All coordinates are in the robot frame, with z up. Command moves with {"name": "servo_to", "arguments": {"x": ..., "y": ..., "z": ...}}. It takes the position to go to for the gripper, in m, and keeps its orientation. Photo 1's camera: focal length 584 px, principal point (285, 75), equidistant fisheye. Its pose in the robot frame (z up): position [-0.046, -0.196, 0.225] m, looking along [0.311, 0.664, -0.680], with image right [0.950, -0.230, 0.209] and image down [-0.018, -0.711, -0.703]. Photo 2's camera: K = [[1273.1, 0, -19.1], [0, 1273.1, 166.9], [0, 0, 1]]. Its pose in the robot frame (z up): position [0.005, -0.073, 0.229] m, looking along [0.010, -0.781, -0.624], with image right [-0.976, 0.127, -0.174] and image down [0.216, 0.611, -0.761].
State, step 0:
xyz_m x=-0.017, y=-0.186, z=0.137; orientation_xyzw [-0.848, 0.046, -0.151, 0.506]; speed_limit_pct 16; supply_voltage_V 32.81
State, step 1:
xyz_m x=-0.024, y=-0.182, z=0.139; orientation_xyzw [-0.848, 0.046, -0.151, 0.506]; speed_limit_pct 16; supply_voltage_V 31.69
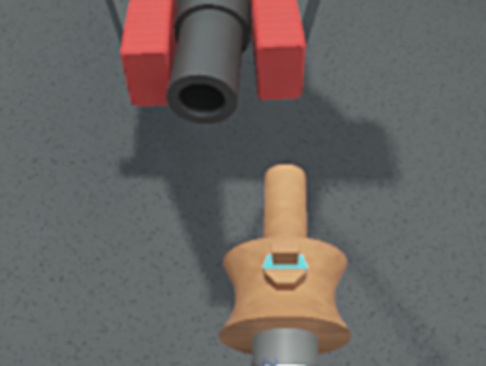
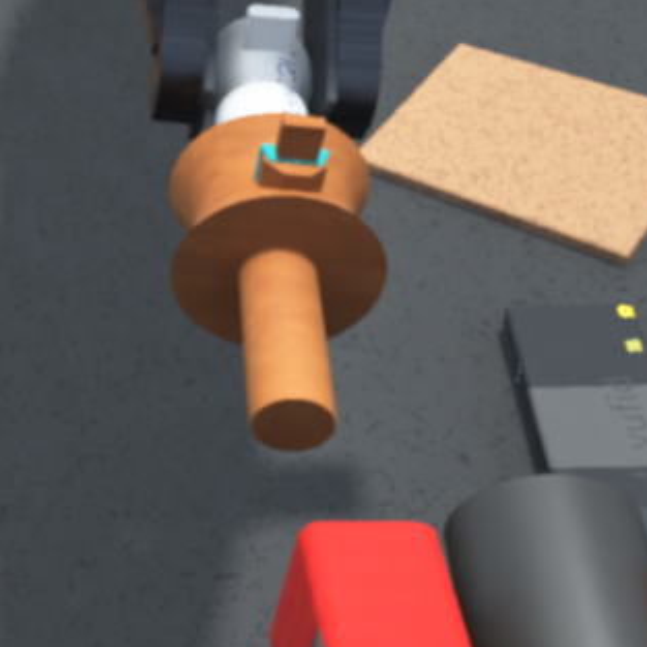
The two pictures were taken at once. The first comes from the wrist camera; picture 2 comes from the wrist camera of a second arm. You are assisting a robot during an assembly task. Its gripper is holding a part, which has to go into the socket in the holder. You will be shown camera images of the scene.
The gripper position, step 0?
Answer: x=-0.017, y=-0.186, z=0.137
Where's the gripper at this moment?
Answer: x=-0.024, y=-0.182, z=0.139
